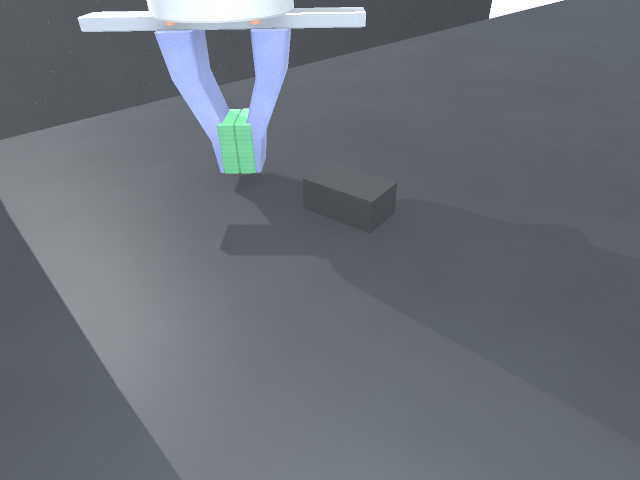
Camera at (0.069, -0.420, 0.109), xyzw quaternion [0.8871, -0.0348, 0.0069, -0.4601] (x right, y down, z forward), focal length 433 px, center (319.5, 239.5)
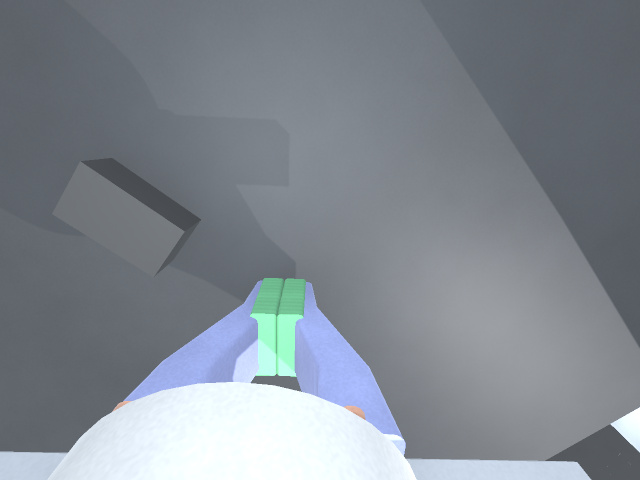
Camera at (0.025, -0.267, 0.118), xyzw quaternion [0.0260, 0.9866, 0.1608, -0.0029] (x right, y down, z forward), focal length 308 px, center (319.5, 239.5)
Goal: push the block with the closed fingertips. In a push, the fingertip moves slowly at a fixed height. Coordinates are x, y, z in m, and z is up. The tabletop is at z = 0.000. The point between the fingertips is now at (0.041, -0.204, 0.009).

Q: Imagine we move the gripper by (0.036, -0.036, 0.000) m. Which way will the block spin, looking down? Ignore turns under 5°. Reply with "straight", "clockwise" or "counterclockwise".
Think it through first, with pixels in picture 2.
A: The push goes from (284, 304) to (176, 221).
In picture 2, it goes mostly left.
The center of mass is at (132, 217).
The push's line passes above the center of mass.
Pushing left, above the center of mass, turns it counterclockwise.
Answer: counterclockwise

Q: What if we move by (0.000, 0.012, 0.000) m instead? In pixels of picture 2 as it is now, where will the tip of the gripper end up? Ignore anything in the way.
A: (287, 329)
